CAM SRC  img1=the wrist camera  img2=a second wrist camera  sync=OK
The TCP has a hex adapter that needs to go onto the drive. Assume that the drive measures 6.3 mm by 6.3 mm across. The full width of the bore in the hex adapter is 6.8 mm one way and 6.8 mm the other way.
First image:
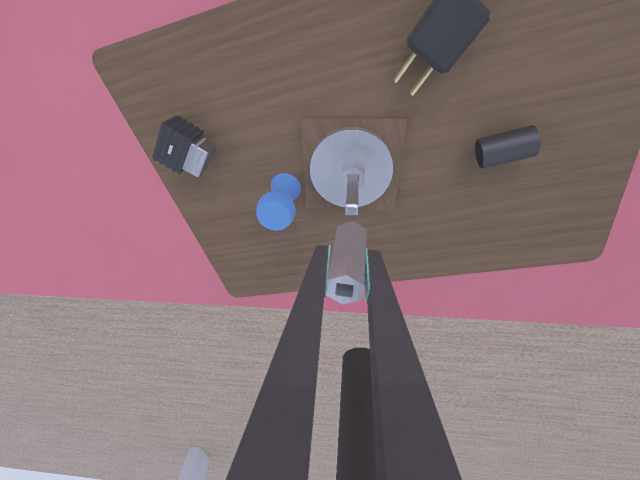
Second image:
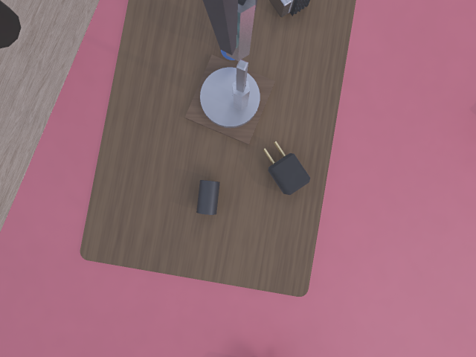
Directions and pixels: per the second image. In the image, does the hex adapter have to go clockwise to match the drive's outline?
No.
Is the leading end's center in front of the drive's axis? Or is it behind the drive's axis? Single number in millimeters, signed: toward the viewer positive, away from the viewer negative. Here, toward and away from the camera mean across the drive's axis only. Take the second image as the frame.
-1
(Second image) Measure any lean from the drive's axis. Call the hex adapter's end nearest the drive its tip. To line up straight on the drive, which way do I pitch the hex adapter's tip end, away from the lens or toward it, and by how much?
Away from the lens, 2°
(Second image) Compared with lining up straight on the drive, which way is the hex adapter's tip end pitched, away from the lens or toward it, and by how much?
Toward the lens, 2°
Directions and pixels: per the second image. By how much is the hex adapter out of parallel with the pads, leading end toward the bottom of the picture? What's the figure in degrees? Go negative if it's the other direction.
4
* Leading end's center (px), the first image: (351, 234)
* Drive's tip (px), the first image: (351, 211)
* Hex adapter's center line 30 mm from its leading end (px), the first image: (345, 278)
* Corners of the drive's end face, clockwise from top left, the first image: (346, 206), (357, 206), (356, 215), (346, 215)
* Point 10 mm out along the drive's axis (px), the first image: (351, 221)
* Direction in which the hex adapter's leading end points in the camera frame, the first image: [0.15, -0.59, 0.79]
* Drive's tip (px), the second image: (242, 64)
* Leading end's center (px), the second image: (237, 48)
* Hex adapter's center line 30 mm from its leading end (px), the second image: (239, 8)
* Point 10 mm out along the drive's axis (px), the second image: (242, 55)
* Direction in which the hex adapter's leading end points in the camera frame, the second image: [-0.03, 0.07, 1.00]
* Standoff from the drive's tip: 15 mm
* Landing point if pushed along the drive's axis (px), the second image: (237, 62)
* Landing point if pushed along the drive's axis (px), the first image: (351, 217)
